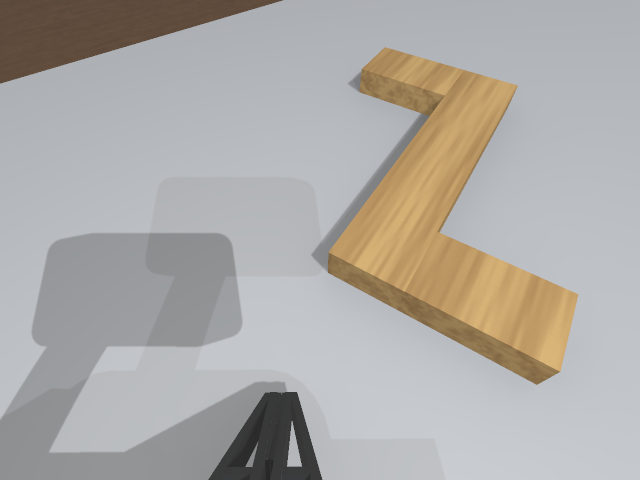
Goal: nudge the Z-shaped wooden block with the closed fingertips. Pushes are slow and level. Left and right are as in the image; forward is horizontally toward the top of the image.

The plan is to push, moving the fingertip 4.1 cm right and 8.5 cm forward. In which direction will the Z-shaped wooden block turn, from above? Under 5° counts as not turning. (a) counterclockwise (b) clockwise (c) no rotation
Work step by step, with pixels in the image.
The push goes from (281, 401) to (397, 171).
In the image, it goes mostly up.
The center of mass is at (437, 164).
The push's line passes left of the center of mass.
Pushing up, left of the center of mass, turns it clockwise.
Answer: b
